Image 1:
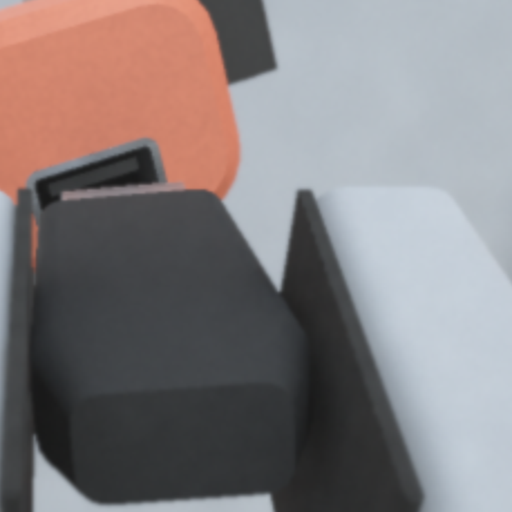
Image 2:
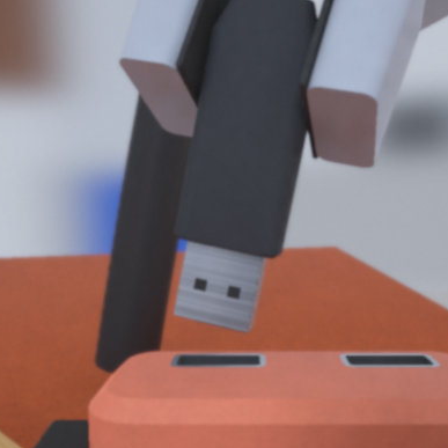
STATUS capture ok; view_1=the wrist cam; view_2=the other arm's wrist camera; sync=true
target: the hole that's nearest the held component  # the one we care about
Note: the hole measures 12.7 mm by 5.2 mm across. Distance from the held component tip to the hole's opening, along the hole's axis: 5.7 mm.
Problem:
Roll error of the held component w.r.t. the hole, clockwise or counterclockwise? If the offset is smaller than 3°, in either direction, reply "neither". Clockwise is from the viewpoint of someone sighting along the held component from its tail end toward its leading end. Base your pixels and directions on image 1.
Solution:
Clockwise
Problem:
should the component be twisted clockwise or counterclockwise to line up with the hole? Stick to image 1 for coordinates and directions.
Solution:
counterclockwise
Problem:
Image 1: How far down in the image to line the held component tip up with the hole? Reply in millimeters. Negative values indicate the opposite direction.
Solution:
-1.2
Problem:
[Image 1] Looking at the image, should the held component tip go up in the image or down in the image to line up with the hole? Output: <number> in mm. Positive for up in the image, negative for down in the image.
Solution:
1.2
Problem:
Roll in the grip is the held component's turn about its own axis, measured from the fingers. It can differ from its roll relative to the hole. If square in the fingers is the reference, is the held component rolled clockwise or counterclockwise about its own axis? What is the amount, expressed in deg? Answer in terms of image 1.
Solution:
5° counterclockwise
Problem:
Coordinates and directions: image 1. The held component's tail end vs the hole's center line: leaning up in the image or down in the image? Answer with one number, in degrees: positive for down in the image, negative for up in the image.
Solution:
3
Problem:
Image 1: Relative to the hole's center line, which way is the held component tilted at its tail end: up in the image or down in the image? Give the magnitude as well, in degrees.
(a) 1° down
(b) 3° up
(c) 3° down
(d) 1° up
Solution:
c
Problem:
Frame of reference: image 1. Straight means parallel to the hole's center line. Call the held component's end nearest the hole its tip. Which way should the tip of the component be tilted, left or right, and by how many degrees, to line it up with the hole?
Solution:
Left, 11 degrees
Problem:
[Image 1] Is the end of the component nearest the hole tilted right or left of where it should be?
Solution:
right
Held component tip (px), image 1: [123, 208]
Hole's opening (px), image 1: [97, 186]
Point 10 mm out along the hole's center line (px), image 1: [122, 205]
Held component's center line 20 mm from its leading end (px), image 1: [139, 272]
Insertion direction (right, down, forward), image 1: [-0.17, -0.23, 0.96]
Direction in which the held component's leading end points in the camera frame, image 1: [0.03, -0.28, 0.96]
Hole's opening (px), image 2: [218, 360]
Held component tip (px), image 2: [213, 321]
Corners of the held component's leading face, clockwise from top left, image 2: [172, 315], [181, 310], [253, 328], [247, 333]
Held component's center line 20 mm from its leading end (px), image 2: [238, 195]
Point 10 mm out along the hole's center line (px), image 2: [218, 296]
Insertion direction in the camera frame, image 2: [0.00, 0.99, 0.10]
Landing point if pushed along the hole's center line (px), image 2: [213, 357]
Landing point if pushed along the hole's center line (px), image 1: [109, 197]
